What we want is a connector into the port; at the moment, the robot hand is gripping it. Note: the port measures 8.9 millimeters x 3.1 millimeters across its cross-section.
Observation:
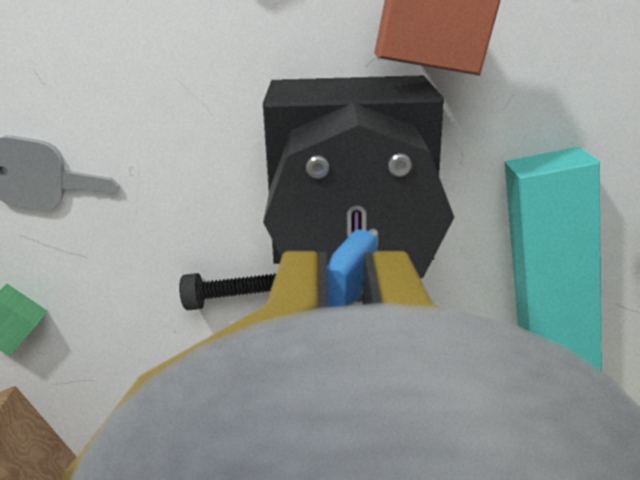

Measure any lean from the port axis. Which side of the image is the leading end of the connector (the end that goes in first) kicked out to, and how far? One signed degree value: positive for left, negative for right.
-24.2°

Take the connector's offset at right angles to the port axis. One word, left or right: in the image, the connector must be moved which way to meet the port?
left

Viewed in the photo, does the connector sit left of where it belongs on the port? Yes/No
No

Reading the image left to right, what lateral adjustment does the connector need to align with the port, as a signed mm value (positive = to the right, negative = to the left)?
-3.7 mm

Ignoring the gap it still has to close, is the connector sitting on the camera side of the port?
Yes

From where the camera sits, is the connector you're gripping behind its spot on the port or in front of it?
In front
